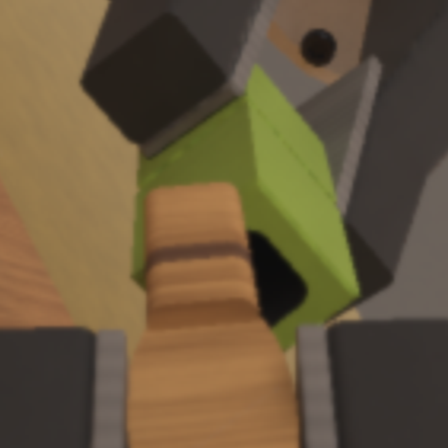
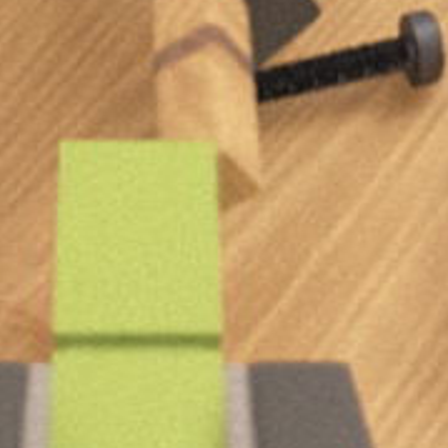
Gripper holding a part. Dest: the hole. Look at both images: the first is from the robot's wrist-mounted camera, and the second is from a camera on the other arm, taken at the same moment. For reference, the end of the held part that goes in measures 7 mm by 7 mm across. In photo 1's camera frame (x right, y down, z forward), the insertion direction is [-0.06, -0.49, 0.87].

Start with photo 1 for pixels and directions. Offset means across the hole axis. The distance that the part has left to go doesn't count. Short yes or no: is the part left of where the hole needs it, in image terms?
Yes
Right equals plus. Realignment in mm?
3.6 mm
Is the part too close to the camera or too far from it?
Too close
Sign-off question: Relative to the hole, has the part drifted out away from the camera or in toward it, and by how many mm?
In toward the camera, 5.0 mm
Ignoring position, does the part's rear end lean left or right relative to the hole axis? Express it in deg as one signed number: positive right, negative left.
1
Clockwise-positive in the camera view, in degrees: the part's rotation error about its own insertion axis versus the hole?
35°
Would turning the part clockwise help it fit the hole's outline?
No.
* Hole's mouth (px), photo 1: (246, 288)
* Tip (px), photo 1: (194, 228)
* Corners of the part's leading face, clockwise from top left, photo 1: (141, 187), (238, 178), (245, 269), (151, 277)
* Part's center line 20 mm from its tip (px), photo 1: (205, 345)
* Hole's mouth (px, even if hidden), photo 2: (137, 190)
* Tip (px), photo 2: (211, 186)
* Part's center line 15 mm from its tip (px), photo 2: (202, 56)
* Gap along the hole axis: 0.3 mm
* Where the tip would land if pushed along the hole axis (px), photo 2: (211, 189)
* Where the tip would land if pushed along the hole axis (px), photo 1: (194, 227)
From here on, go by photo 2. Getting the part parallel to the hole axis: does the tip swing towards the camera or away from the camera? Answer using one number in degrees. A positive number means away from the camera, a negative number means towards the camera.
-1
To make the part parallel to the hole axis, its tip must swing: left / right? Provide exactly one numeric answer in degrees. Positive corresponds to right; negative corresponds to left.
-1
